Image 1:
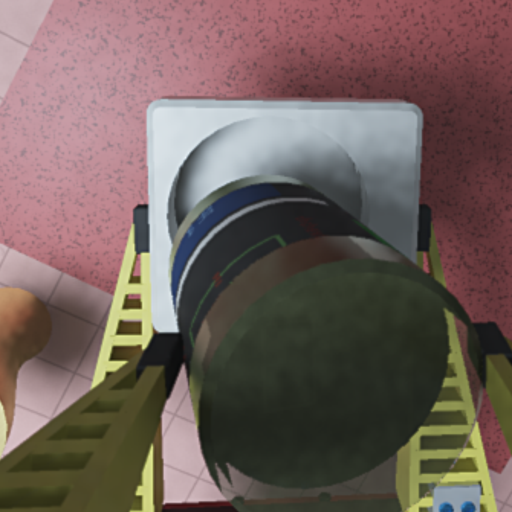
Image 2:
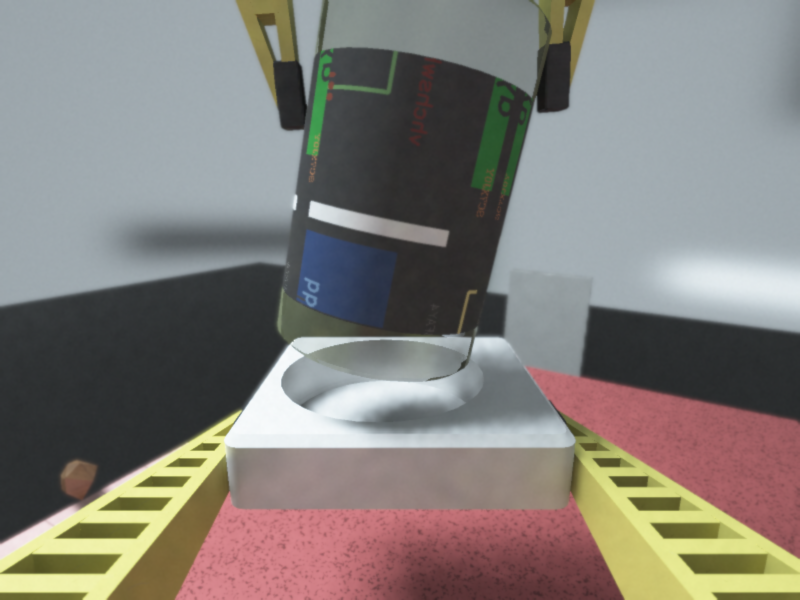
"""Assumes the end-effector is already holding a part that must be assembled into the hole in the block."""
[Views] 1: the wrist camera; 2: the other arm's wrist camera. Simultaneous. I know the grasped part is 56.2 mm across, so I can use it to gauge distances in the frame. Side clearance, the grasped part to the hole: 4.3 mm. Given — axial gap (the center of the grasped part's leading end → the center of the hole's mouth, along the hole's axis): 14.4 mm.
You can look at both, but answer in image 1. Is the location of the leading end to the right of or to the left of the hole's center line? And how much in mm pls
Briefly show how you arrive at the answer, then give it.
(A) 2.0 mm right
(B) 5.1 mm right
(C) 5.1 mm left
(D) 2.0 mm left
Leading end at (262, 263), hole at (269, 216)
Gap along the axis ≈ 14.4 mm
Pushed straight in, it lands at (263, 250)
Its miss has a component of 6.3 px left
Scale that way ≈ 3.11 px/mm
Offset = 6.3 / 3.11 = 2.0 mm
Final answer: D
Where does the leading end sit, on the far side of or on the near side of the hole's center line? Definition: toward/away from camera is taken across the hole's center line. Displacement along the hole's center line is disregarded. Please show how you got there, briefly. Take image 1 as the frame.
Image 1: leading end at (262, 263), hole at (269, 216)
Image 2: leading end at (374, 341), hole at (383, 372)
Let g be the gap along the axis, d the offset away from image 1's camera, and s the offset to the right in image 1
s ≈ -2.0 mm
In image 1 it looks 14.3 mm out along the axis: 0.24 g + 0.97 d + 0.02 s = 14.3
In image 2 it looks 8.9 mm out along the axis: 0.92 g - 0.39 d - 0.02 s = 8.9
Solving: g = 14.4 mm, d = 11.2 mm
Final answer: Far side
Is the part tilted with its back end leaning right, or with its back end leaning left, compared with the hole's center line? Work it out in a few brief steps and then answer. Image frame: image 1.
Leading end at (262, 263)
50 mm back along its center line: (303, 327)
If it were straight, that would be at (261, 329)
The difference has a component of 41.7 px right
At about 4.28 px/mm, that's 41.7 / 4.28 = 9.7 mm
Its back end leans asin(9.7 / 50) = 11° that way, so its leading end points left
Final answer: Right
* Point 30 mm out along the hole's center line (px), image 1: (269, 242)
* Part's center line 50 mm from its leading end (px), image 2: (408, 168)
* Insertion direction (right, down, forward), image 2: [0.00, 0.97, 0.24]
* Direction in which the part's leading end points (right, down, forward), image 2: [-0.19, 0.95, 0.24]
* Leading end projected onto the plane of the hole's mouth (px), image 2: (375, 386)
